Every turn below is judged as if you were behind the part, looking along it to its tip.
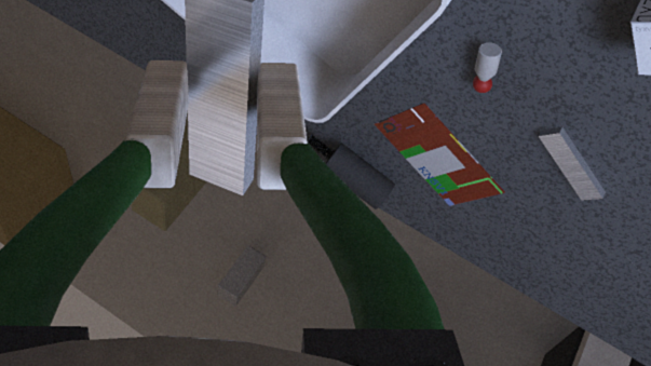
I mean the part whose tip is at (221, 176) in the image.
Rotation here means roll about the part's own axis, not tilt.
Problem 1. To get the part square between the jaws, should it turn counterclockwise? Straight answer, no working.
Yes
